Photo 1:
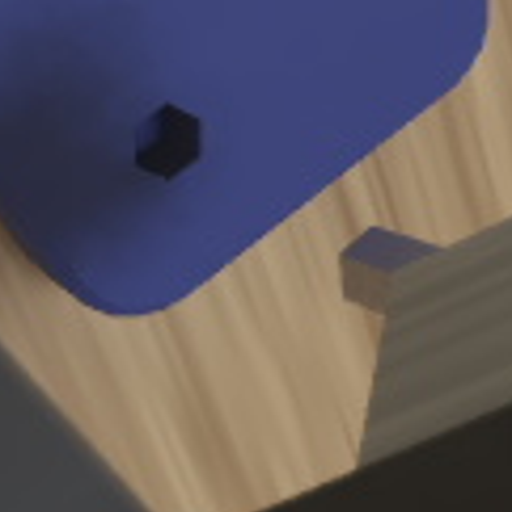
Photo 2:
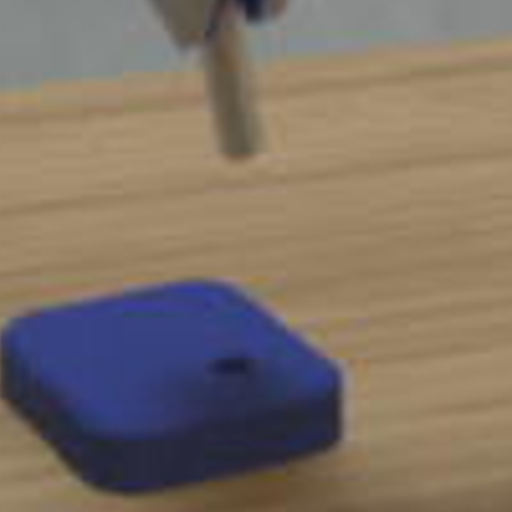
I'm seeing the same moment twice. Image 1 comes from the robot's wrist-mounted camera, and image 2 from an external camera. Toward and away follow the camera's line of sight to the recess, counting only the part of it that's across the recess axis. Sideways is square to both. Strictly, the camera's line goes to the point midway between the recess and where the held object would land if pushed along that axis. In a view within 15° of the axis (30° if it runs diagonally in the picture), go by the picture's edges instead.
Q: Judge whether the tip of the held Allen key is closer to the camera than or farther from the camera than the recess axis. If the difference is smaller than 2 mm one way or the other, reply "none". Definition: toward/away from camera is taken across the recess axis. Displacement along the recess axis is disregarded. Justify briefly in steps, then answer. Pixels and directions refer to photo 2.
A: Photo 2: tip at (242, 153), recess at (231, 365)
Photo 1: tip at (373, 268), recess at (167, 142)
Let g be the gap along the axis, d the offset away from photo 2's camera, and s the offset to the right in photo 2
s ≈ 2.0 mm
In photo 2 it looks 29.3 mm out along the axis: 0.92 g + 0.38 d = 29.3
In photo 1 it looks 0.9 mm across the axis (down is positive): -0.64 d + 0.76 s = 0.9
Solving: g = 31.4 mm, d = 1.0 mm
Answer: none

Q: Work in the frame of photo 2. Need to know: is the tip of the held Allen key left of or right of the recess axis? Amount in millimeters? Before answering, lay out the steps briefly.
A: Tip at (242, 153), recess at (231, 365)
Gap along the axis ≈ 31.3 mm
Pushed straight in, it lands at (245, 362)
Its miss has a component of 13.8 px right
Scale that way ≈ 6.97 px/mm
Offset = 13.8 / 6.97 = 2.0 mm
Answer: right, 2.0 mm

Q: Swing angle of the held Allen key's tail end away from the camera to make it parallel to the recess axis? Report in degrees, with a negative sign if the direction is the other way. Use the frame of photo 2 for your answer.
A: 5

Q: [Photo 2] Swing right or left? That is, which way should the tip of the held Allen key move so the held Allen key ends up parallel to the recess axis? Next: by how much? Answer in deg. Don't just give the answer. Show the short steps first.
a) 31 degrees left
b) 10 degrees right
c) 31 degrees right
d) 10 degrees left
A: Tip at (242, 153)
10 mm back along its center line: (230, 89)
If it were straight, that would be at (242, 86)
The difference has a component of 11.9 px left
At about 7.05 px/mm, that's 11.9 / 7.05 = 1.7 mm
Its tail end leans asin(1.7 / 10) = 10° that way, so its tip points right
Answer: d
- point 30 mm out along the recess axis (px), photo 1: (350, 241)
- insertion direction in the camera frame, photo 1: [-0.63, -0.28, 0.72]
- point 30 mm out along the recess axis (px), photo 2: (229, 165)
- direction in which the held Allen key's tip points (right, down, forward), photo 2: [0.15, 0.96, 0.23]
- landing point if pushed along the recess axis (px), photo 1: (181, 160)

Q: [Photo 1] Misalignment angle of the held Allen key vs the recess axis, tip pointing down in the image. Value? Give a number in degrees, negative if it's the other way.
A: 4

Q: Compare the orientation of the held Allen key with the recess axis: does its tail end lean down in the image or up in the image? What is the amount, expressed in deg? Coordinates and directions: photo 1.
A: up, 4 degrees
